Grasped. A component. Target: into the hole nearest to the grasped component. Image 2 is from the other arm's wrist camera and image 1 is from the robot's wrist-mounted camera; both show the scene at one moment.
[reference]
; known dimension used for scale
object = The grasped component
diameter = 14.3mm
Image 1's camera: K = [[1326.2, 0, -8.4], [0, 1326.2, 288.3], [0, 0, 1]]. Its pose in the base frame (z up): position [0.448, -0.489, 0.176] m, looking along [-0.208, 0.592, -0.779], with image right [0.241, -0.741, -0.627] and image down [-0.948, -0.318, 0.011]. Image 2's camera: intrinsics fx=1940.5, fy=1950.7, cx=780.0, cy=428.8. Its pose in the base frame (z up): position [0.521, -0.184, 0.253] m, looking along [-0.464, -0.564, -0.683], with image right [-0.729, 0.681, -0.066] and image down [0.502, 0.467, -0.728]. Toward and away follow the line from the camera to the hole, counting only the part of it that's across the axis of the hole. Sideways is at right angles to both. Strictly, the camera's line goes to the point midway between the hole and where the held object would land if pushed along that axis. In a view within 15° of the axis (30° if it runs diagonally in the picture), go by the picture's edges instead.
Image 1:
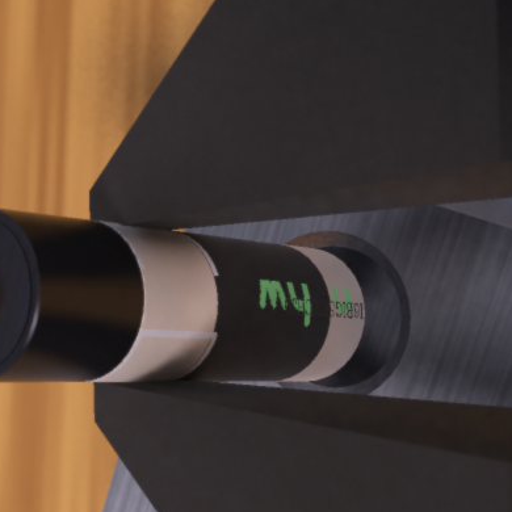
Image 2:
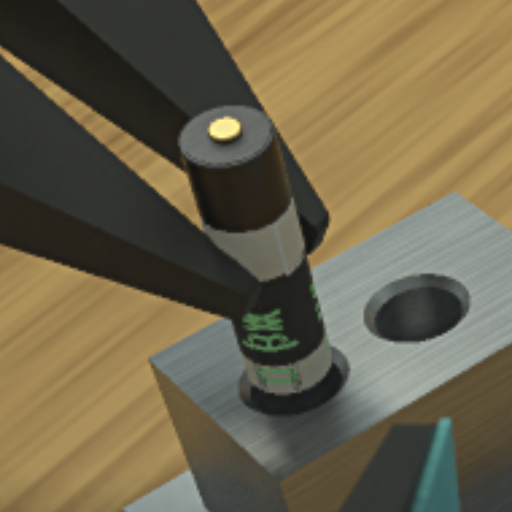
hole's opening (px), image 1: (325, 317)
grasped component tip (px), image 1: (306, 314)
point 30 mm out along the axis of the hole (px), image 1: (185, 326)
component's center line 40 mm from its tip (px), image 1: (55, 299)
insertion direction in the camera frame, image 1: [0.63, -0.01, 0.78]
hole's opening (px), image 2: (293, 378)
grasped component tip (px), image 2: (289, 363)
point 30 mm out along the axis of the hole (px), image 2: (249, 237)
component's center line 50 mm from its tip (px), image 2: (226, 134)
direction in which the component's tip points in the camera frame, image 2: [0.00, 0.65, 0.76]
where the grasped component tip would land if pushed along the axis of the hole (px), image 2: (294, 380)
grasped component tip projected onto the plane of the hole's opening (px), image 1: (321, 313)
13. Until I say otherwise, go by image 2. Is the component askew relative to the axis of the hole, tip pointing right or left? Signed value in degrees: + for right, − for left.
-1
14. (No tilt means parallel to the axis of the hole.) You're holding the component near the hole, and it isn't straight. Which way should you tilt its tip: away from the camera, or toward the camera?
toward
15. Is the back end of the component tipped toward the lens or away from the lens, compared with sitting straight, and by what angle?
Toward the lens, 7°
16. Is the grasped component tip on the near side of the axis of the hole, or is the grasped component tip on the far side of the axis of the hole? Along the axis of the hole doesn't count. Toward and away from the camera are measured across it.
near side
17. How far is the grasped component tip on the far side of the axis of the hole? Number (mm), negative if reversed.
-0.6
